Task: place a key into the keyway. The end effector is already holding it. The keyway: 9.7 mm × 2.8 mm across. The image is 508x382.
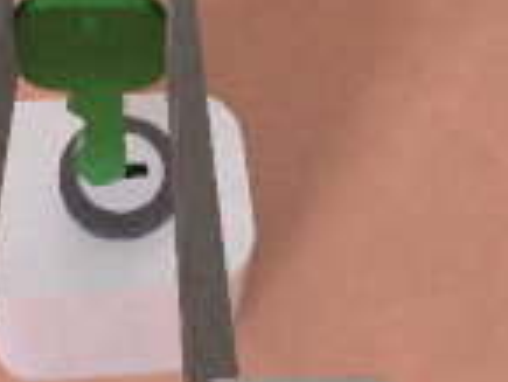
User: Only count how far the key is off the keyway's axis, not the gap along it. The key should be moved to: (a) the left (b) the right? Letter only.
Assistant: b
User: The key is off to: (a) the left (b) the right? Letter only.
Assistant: a
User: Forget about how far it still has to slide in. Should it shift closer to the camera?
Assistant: No
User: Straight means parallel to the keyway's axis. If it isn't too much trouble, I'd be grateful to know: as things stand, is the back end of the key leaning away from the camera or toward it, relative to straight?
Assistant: Away
